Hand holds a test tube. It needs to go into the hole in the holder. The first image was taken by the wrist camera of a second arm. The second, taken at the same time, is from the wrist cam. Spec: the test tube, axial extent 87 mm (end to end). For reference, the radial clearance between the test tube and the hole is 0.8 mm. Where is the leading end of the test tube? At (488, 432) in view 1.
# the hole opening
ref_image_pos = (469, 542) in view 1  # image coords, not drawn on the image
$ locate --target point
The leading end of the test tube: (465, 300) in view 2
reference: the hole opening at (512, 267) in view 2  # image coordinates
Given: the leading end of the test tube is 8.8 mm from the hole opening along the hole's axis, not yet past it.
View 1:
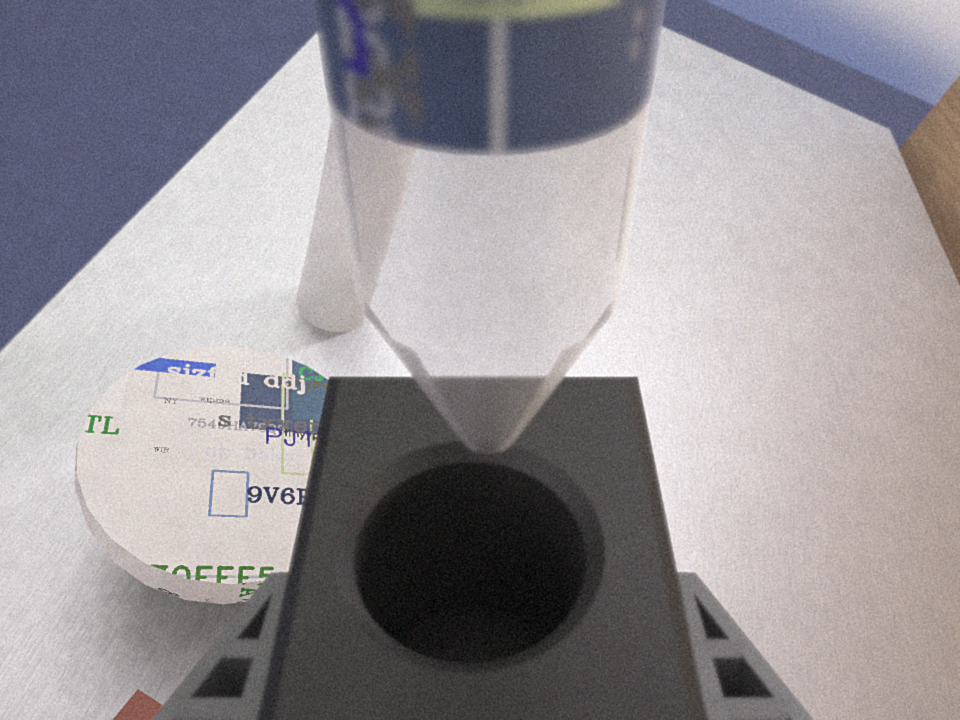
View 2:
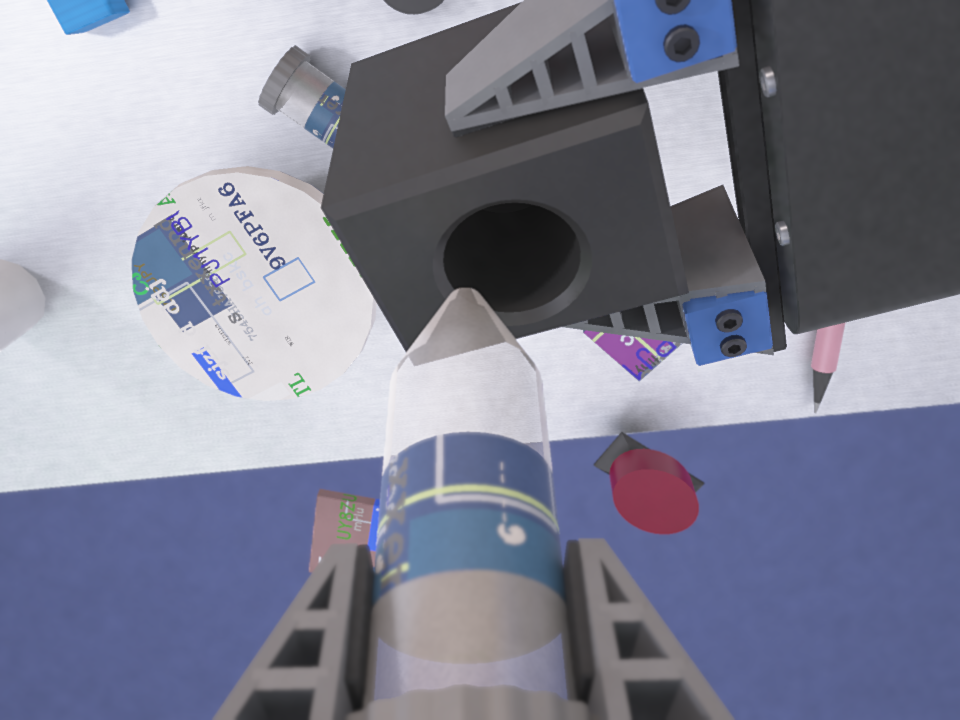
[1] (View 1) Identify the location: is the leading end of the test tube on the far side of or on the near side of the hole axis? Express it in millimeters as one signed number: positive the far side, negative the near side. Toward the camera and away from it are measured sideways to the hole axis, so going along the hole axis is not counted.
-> +9.2
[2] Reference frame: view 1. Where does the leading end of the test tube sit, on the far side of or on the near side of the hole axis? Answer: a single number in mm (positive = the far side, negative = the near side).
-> +9.2
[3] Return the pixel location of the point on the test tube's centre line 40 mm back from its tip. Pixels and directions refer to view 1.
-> (488, 111)
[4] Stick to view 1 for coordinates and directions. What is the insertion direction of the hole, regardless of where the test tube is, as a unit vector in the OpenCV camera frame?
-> [0.00, 0.73, 0.68]
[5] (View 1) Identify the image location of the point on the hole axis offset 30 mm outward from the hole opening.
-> (465, 352)
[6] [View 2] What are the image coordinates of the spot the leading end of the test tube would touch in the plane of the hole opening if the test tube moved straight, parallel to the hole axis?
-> (464, 272)
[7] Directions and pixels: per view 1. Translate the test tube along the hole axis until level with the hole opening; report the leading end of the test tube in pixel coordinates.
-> (487, 479)
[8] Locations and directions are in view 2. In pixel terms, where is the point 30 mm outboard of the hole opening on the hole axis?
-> (521, 376)
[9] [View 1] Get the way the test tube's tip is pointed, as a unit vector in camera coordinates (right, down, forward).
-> [0.00, 0.73, 0.68]
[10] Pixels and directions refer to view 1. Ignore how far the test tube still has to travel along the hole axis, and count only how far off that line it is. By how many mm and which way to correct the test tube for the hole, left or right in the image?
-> 2.3 mm left
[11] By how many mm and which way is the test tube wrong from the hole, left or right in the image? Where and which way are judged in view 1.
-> 2.3 mm right
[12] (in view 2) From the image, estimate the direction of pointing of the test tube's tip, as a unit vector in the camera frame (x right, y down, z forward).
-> [-0.03, -0.70, 0.71]
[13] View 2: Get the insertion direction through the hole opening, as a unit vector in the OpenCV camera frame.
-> [-0.03, -0.70, 0.71]
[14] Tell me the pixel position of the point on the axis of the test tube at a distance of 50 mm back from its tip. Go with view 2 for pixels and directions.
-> (468, 526)
